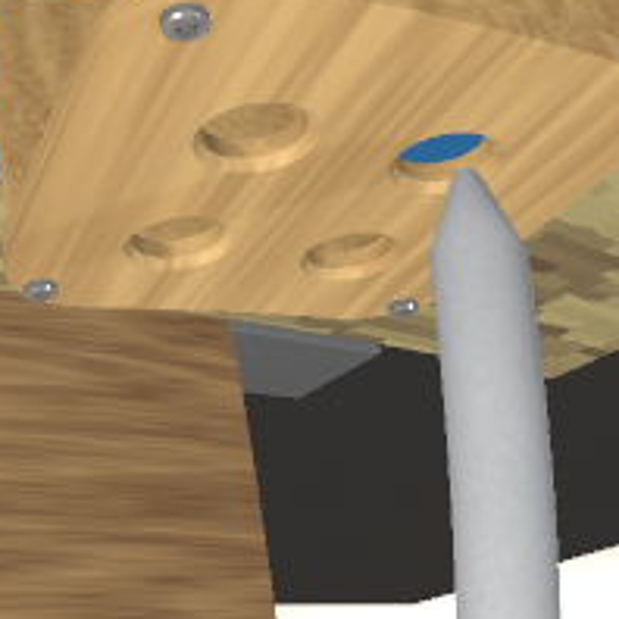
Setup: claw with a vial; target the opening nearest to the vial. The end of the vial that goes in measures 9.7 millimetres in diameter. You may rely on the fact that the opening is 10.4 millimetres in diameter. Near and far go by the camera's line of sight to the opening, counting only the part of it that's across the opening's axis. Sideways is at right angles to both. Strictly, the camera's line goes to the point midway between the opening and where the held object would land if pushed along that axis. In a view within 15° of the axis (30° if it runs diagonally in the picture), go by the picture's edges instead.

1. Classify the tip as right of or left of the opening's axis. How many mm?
1.6 mm right

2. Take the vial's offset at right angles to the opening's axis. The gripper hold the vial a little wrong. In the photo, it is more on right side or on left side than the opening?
Right side

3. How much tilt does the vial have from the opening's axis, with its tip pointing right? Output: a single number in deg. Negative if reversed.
7

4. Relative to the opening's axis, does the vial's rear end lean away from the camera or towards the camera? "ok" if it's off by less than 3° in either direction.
ok

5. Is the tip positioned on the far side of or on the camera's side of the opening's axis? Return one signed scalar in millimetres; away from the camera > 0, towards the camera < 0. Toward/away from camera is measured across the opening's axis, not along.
-4.2

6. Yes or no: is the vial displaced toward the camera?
Yes
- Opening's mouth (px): (447,165)
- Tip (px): (465,173)
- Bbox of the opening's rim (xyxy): [399, 138, 495, 189]
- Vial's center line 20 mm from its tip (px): (491,366)
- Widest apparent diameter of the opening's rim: 98 px
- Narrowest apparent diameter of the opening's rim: 48 px
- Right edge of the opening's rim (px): (495,154)
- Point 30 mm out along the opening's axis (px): (516,441)
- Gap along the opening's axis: 3.6 mm
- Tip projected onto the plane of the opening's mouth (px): (456,142)
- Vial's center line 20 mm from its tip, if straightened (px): (515,361)
